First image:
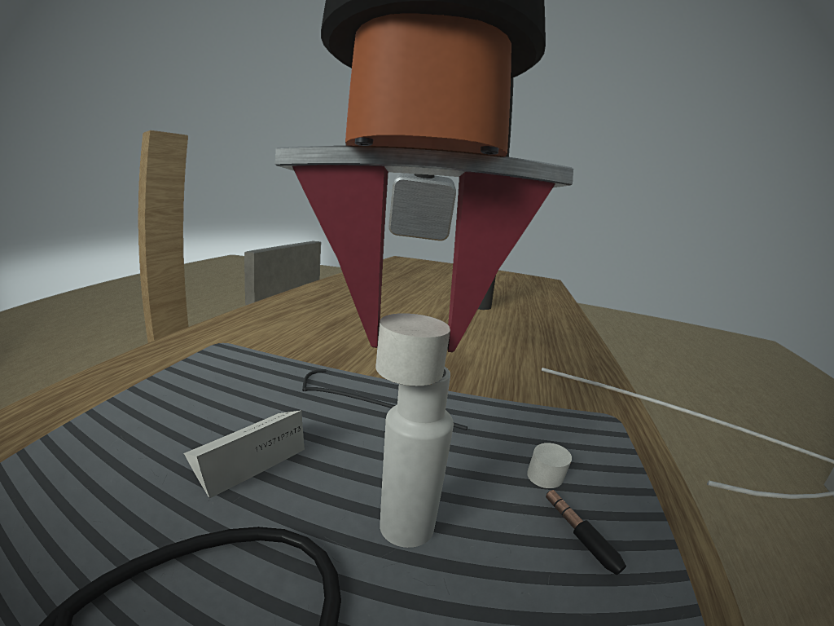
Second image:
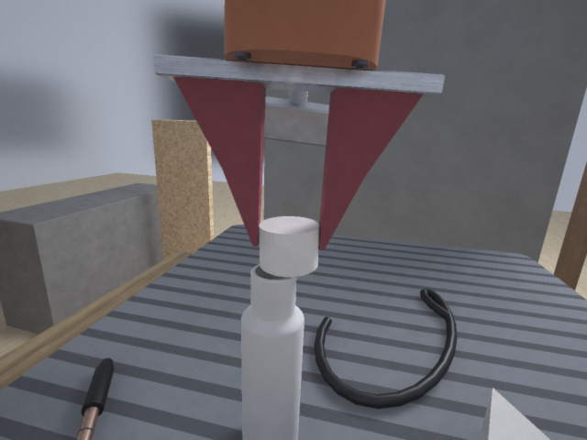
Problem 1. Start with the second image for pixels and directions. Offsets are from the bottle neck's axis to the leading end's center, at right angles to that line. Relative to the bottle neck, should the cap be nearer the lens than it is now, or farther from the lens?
Nearer
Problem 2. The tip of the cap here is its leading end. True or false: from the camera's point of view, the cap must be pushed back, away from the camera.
False
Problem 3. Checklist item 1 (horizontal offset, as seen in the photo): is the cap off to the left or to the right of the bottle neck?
Right
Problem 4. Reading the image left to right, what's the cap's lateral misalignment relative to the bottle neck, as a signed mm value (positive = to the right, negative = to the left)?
+6.1 mm
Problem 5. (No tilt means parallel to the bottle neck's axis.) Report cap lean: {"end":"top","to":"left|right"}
{"end":"top","to":"left"}
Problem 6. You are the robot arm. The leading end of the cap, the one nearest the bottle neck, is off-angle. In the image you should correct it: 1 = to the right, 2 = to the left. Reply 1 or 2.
2
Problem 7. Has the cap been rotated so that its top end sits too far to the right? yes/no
no
